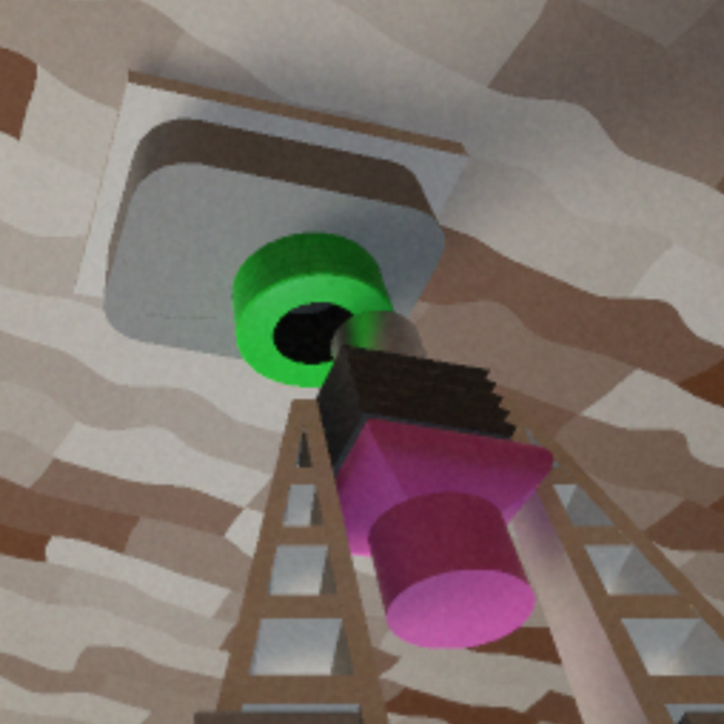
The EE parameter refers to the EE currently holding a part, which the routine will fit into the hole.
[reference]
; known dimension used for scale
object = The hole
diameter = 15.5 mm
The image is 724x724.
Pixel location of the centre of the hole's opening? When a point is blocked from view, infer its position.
(316, 334)

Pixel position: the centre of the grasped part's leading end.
(373, 340)

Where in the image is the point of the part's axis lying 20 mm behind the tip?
(404, 437)

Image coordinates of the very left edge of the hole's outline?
(273, 343)

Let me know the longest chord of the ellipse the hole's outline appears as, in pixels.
88

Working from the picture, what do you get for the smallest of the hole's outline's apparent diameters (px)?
62

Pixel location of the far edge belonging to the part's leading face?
(380, 367)

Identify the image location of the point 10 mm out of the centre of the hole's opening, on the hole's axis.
(325, 378)

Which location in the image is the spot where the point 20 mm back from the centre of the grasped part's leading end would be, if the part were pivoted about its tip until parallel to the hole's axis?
(403, 437)

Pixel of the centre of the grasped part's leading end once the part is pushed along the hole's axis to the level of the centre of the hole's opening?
(371, 331)

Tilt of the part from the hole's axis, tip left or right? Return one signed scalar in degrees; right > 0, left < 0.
-0.7
